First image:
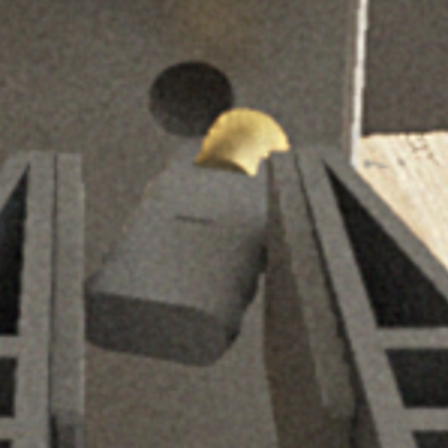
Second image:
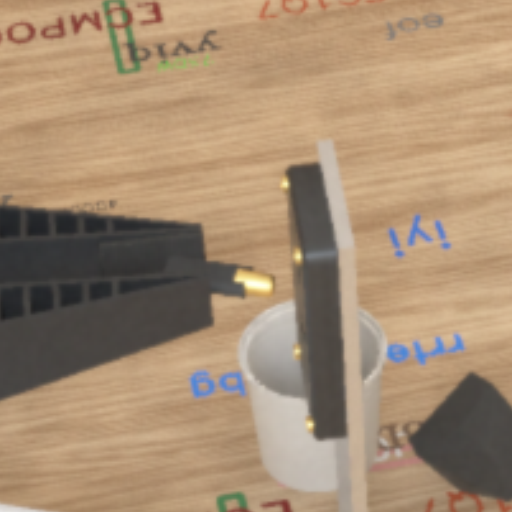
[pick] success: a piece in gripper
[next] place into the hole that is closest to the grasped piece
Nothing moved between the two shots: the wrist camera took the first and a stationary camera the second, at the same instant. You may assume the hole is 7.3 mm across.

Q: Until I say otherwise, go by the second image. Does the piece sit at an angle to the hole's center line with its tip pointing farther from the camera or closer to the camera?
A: Closer
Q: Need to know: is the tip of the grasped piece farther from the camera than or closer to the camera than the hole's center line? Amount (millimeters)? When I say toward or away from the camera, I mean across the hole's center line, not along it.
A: 3 mm closer
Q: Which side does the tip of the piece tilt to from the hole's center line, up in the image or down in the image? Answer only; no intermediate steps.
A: Down
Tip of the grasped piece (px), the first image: [250, 142]
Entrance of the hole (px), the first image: [191, 99]
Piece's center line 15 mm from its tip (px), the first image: [203, 229]
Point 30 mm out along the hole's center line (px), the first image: [221, 313]
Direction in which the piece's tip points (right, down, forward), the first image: [0.30, -0.23, 0.93]
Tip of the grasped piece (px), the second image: [273, 286]
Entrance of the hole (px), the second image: [298, 272]
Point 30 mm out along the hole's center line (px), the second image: [185, 285]
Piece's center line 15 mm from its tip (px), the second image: [217, 277]
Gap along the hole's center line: 7 mm
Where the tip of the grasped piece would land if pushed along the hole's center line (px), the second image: [300, 283]
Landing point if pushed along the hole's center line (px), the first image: [241, 99]
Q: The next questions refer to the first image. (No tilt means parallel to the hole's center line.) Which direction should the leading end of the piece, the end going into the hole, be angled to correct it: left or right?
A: left
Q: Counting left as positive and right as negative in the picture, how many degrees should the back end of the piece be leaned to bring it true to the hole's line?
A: -18°
